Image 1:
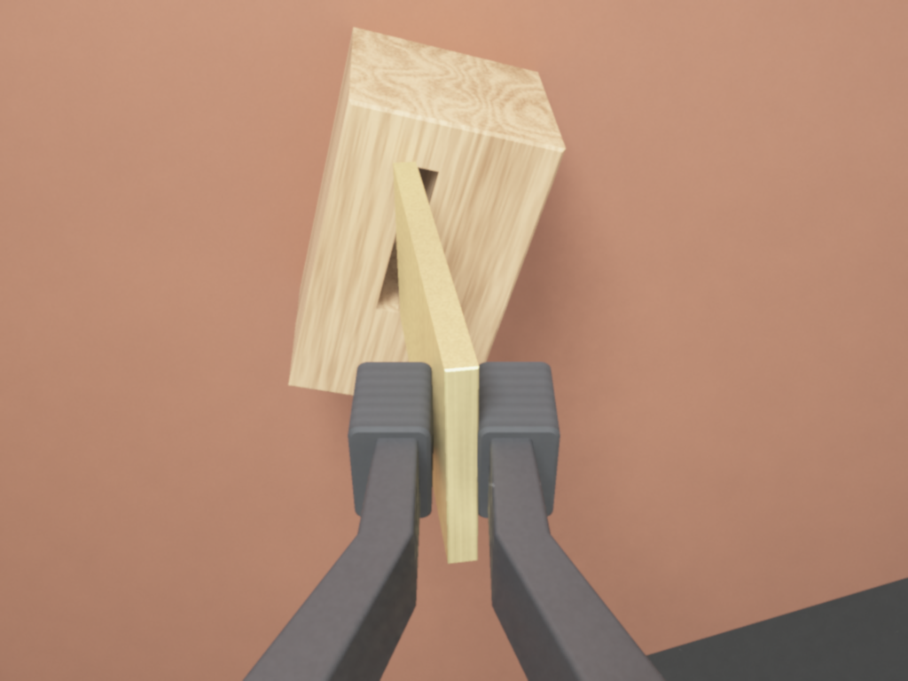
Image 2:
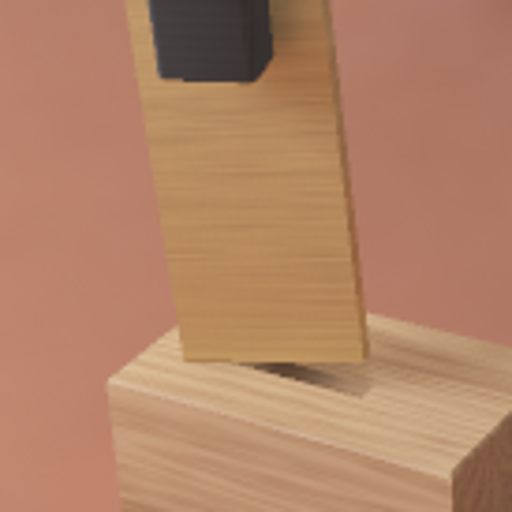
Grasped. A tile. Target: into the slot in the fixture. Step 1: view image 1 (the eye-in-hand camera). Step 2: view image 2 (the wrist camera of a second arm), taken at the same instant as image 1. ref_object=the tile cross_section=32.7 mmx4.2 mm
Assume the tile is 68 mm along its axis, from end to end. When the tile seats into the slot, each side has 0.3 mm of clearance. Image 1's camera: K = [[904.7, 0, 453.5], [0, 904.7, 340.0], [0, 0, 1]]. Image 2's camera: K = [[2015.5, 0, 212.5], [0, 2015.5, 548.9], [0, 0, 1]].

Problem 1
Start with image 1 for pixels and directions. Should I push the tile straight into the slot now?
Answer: No. Swing the tile's back end 5° left and 6° away from the camera, pivoting on its tip. Twist it 15° clockwise, as seen from its back end. Shift the tile 1.5 mm away from the camera. Then push it straight in.

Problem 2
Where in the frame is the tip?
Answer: (407, 242)

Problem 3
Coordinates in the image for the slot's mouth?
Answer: (405, 243)

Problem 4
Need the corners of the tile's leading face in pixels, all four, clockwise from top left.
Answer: (392, 162), (415, 161), (420, 314), (400, 315)

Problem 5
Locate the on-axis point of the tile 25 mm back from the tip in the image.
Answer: (422, 306)

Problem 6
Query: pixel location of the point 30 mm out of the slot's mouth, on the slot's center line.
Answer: (410, 337)

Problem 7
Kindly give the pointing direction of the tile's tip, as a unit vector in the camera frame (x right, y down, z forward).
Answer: [-0.15, -0.53, 0.84]

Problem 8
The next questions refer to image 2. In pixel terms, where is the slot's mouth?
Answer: (284, 369)

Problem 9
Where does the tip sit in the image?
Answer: (276, 357)

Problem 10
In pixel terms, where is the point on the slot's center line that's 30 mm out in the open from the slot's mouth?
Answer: (274, 210)

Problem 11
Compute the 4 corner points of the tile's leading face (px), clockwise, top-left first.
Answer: (191, 352), (370, 353), (363, 363), (183, 362)

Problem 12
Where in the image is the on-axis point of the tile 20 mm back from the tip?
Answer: (260, 249)

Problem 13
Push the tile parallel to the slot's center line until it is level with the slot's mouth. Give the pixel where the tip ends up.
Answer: (276, 367)

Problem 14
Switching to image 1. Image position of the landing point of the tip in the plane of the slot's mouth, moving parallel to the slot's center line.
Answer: (407, 237)

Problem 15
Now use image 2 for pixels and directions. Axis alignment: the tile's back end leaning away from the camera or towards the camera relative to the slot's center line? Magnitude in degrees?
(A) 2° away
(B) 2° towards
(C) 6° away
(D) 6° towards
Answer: C

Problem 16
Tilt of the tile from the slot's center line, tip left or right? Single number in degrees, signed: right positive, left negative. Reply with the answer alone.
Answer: 4

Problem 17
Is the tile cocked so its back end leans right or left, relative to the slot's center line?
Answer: Left
